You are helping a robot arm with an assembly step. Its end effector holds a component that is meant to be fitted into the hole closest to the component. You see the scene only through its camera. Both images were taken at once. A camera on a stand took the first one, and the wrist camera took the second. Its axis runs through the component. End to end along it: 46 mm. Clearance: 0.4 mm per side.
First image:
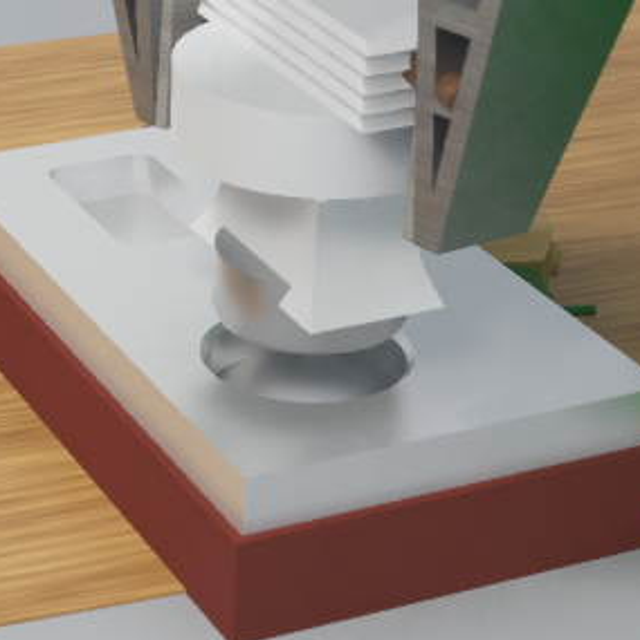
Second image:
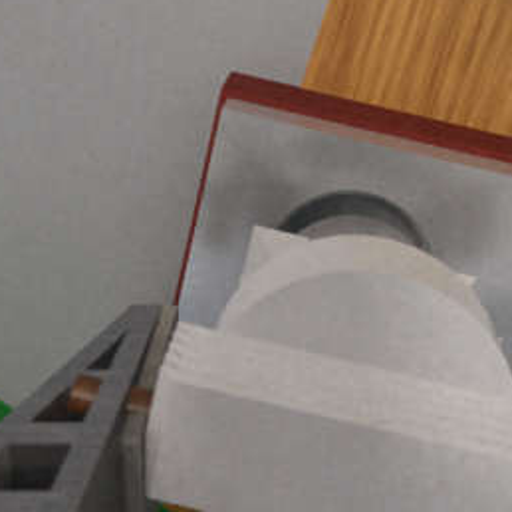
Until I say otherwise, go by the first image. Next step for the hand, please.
It's lined up and straight, so push it straight in.
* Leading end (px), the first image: (310, 311)
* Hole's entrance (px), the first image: (306, 351)
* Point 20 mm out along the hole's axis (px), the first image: (314, 214)
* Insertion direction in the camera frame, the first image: [0.01, 0.85, 0.52]
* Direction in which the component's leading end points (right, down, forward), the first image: [0.01, 0.85, 0.53]
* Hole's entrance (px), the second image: (348, 272)
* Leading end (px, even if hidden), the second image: (350, 289)
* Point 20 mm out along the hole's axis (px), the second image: (352, 331)
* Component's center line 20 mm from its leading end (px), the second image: (353, 354)
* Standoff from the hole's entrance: 6 mm
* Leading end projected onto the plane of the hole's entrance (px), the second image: (349, 273)
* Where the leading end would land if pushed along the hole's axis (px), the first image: (308, 350)

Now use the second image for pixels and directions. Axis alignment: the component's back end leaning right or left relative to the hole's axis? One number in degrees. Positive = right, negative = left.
0
